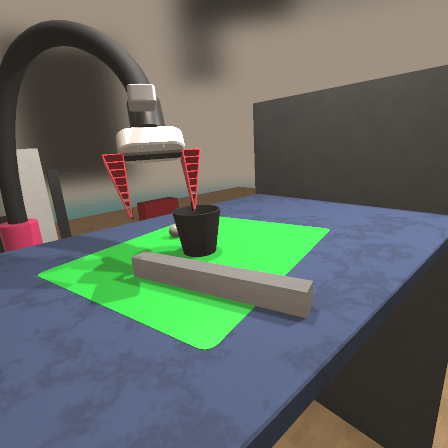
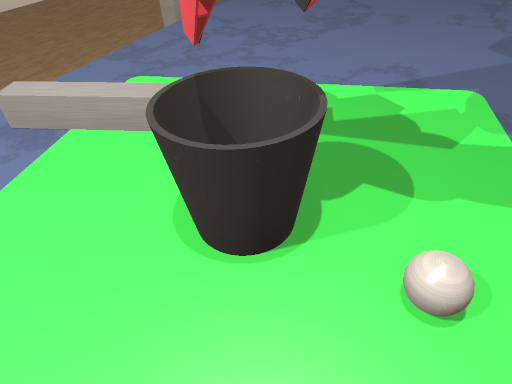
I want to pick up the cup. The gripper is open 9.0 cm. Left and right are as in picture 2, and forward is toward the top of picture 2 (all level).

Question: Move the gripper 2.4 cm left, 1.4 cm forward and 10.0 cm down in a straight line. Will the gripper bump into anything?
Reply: Yes
